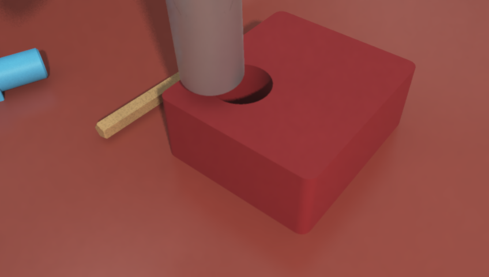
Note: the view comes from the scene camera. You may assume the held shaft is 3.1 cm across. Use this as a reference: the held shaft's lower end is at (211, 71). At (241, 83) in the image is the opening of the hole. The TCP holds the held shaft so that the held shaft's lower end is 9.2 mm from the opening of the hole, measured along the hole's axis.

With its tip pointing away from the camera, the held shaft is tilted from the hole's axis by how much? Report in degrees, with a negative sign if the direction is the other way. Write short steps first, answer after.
Tip at (211, 71)
30 mm back along its center line: (206, 21)
If it were straight, that would be at (208, 16)
The difference has a component of 4.7 px closer to the camera
At about 1.24 px/mm, that's 4.7 / 1.24 = 3.8 mm
Its upper end leans asin(3.8 / 30) = 7° that way, so its tip points farther from the camera
Final answer: 7
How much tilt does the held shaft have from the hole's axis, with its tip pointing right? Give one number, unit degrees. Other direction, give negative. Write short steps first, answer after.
Tip at (211, 71)
30 mm back along its center line: (206, 21)
If it were straight, that would be at (208, 16)
The difference has a component of 1.7 px left
At about 2.32 px/mm, that's 1.7 / 2.32 = 0.7 mm
Its upper end leans asin(0.7 / 30) = 1° that way, so its tip points right
Final answer: 1
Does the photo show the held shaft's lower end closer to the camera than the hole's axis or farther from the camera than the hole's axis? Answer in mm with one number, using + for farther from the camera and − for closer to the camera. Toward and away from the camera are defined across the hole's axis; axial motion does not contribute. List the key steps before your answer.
Tip at (211, 71), hole at (241, 83)
Gap along the axis ≈ 9.2 mm
Pushed straight in, it lands at (213, 86)
Its miss has a component of 2.3 px closer to the camera
Scale that way ≈ 1.28 px/mm
Offset = 2.3 / 1.28 = 1.8 mm
Final answer: -1.8
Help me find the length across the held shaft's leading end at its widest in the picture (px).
65
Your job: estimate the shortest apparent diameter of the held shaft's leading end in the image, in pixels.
46
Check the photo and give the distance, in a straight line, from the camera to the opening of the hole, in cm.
24.3 cm
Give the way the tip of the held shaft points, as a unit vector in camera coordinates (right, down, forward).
[0.03, 0.61, 0.79]
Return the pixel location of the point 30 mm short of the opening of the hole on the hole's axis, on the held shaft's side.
(240, 31)
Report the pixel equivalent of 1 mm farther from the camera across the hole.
1.3
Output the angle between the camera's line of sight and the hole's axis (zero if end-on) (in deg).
51
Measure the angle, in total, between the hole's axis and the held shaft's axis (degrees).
7
